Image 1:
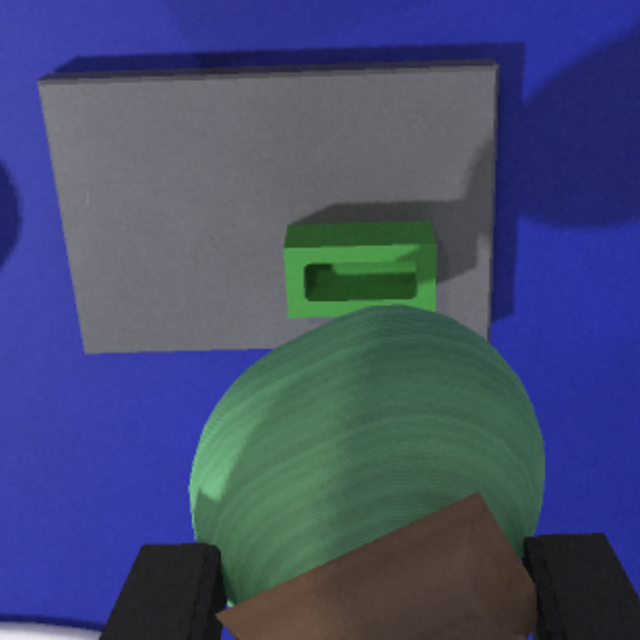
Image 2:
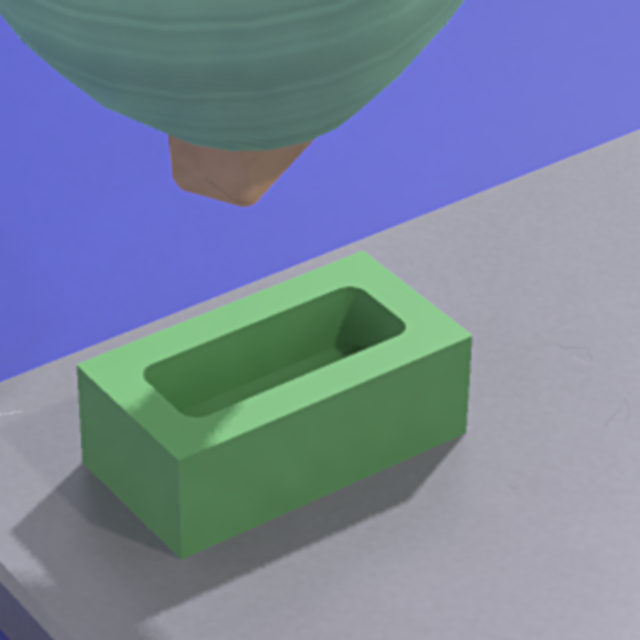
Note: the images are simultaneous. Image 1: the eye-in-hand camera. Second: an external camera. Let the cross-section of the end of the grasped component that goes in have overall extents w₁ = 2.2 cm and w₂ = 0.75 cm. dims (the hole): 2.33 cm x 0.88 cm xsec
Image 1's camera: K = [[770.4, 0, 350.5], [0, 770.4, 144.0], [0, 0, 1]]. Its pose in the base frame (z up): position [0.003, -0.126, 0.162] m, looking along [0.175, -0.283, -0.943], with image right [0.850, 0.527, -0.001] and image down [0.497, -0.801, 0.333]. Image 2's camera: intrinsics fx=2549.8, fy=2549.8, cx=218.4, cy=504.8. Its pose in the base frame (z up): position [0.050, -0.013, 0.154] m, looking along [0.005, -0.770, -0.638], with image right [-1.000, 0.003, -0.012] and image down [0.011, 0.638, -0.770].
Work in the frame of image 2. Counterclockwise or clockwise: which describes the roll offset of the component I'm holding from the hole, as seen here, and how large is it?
Counterclockwise, 26°.
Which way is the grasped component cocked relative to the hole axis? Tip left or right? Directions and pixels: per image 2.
right
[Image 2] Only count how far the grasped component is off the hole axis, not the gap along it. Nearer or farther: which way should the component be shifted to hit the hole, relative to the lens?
Nearer
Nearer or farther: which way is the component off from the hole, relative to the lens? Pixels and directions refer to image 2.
Farther
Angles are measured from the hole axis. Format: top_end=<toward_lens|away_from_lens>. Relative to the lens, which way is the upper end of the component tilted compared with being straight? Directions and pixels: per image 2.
top_end=toward_lens
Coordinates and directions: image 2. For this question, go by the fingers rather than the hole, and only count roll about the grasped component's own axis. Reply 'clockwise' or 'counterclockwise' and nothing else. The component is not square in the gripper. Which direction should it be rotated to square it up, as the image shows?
clockwise
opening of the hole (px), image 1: [360, 281]
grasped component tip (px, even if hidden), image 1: [350, 351]
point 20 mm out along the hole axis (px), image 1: [362, 337]
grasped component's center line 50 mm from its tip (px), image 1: [382, 593]
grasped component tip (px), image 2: [275, 131]
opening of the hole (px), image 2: [275, 349]
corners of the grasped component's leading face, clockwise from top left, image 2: [299, 58], [372, 77], [250, 209], [173, 188]
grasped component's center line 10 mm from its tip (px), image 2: [268, 26]
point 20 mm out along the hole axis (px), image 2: [276, 151]
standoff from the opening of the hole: 19.6 mm
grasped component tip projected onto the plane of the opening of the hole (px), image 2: [274, 324]
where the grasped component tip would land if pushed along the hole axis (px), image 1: [351, 295]
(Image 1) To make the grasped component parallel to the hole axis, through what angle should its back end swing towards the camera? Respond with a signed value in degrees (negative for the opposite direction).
0
